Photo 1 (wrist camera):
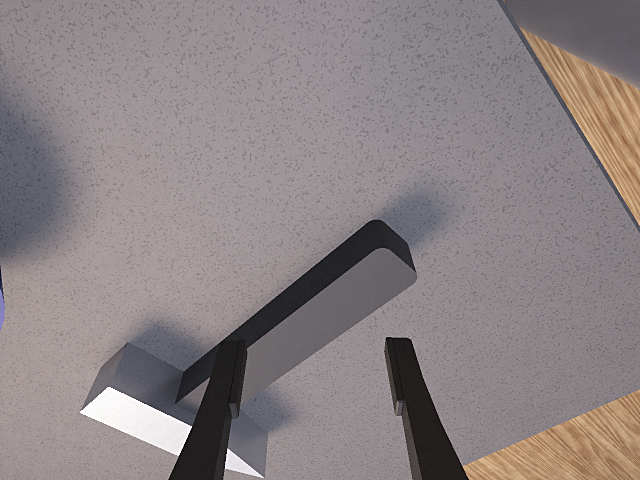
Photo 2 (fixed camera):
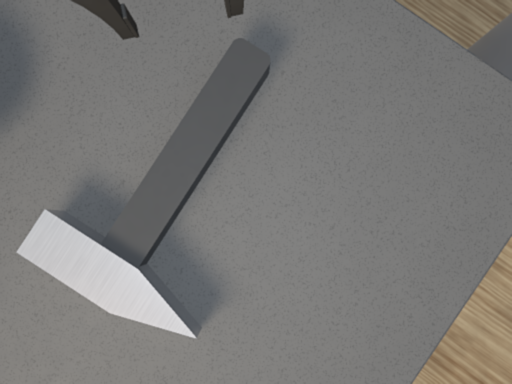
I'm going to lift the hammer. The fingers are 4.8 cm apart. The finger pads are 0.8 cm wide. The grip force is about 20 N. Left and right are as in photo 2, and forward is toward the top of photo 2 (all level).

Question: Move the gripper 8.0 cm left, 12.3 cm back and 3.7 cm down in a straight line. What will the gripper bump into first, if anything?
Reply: Nothing
